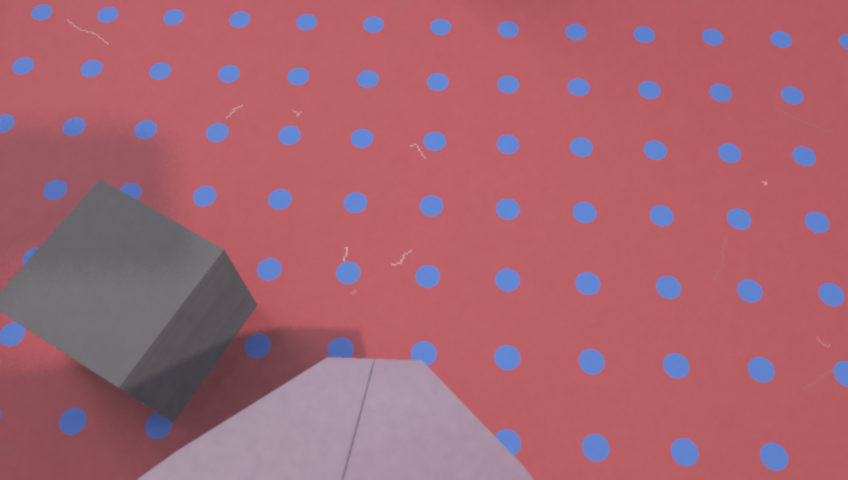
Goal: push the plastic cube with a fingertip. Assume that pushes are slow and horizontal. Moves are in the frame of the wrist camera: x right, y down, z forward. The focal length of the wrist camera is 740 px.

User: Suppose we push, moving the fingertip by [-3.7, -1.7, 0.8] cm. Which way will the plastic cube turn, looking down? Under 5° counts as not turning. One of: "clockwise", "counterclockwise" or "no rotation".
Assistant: counterclockwise

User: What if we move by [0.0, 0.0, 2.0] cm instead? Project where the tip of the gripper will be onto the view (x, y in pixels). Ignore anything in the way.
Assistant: [381, 375]

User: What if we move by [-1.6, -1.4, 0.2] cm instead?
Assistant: [284, 312]
